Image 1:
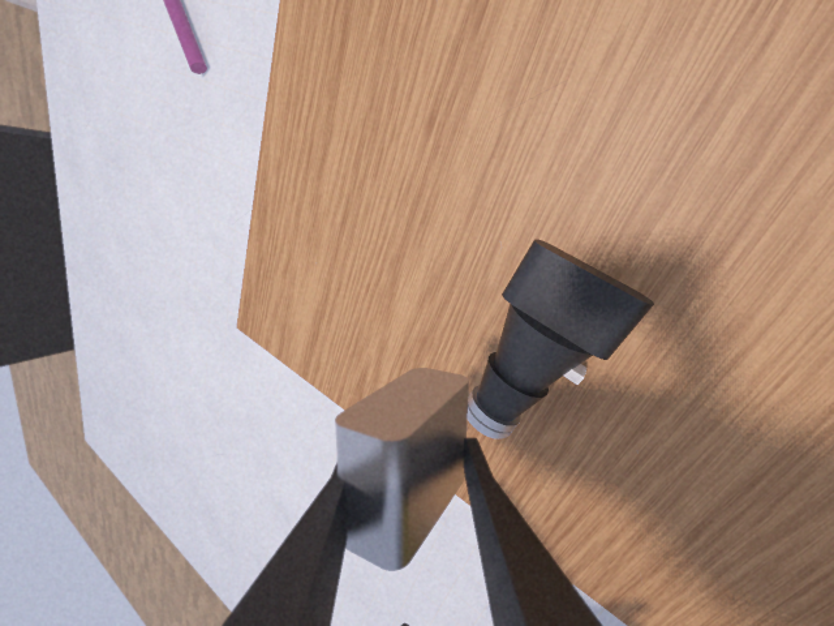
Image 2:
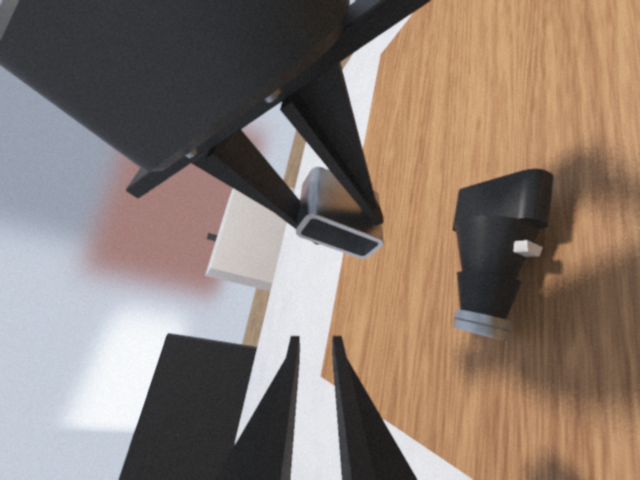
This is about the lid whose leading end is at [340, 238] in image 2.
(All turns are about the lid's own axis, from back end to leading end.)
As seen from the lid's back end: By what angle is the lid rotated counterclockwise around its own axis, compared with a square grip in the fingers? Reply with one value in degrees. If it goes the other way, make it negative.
-30
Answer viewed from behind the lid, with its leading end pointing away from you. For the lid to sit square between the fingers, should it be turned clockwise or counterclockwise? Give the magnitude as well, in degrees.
Counterclockwise, 30°
